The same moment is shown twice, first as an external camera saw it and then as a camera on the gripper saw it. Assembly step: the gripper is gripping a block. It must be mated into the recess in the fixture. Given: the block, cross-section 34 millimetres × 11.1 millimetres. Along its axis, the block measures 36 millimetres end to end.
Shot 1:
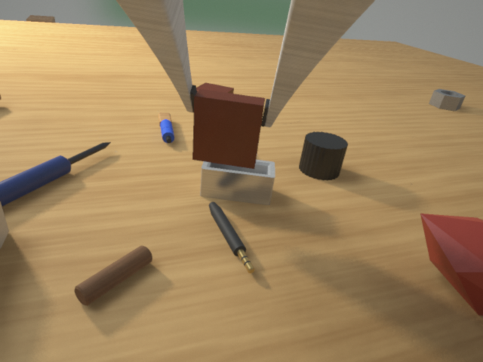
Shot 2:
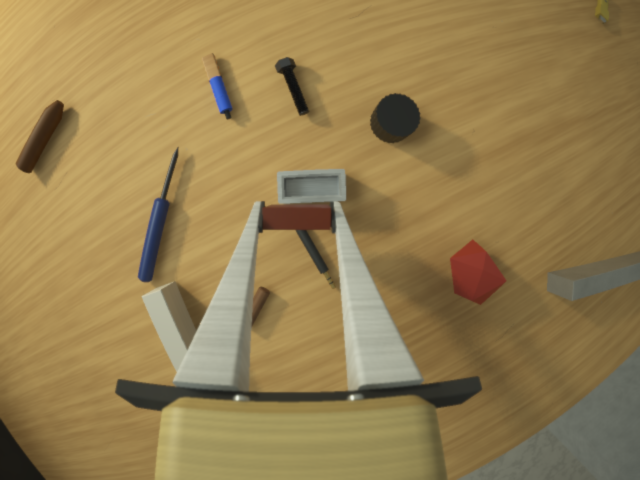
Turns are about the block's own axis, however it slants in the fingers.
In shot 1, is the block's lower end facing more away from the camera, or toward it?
away
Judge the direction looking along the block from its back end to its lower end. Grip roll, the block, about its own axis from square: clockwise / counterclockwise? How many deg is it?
0.3° counterclockwise
